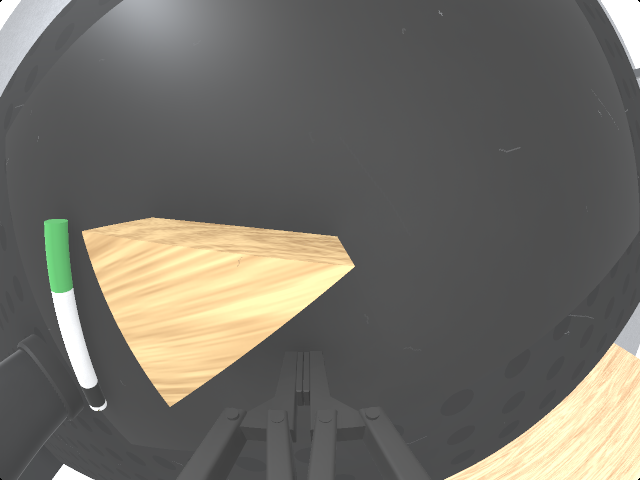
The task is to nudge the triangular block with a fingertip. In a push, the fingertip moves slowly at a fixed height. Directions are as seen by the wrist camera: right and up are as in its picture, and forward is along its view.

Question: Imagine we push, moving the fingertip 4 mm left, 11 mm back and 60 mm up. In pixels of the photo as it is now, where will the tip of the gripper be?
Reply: [289, 218]

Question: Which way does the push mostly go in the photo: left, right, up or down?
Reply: up

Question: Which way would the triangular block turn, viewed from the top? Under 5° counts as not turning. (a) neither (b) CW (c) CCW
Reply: c

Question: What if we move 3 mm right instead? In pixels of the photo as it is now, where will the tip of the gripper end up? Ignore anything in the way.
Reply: [310, 359]

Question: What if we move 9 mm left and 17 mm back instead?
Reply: [278, 378]
